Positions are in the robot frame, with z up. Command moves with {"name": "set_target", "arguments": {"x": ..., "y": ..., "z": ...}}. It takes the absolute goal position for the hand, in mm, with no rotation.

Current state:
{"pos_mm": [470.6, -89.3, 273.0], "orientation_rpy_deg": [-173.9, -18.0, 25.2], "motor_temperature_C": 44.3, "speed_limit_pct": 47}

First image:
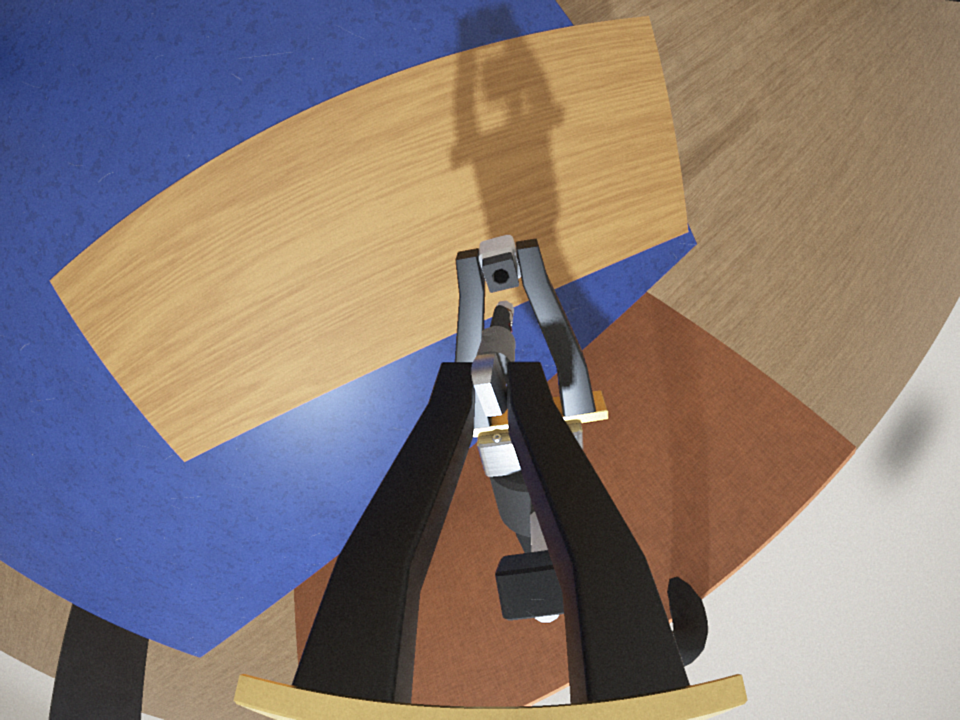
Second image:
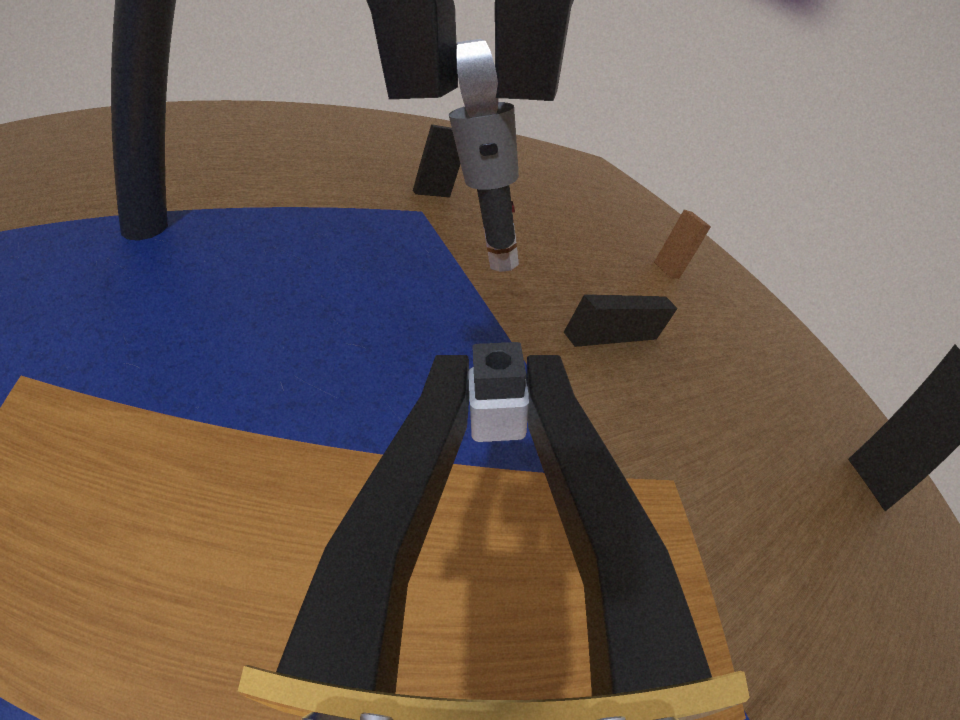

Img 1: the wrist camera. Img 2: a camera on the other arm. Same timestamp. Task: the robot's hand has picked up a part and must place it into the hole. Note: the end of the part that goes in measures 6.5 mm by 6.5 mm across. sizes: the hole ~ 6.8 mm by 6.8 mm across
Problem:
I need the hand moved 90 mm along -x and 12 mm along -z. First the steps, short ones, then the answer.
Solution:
Now at [470.6, -89.3, 273.0]
Move by [-90.0, 0.0, -12.0]
x: 470.6 - 90.0 = 380.6
y: -89.3 + 0.0 = -89.3
z: 273.0 - 12.0 = 261.0
=> {"name": "set_target", "arguments": {"x": 380.6, "y": -89.3, "z": 261.0}}
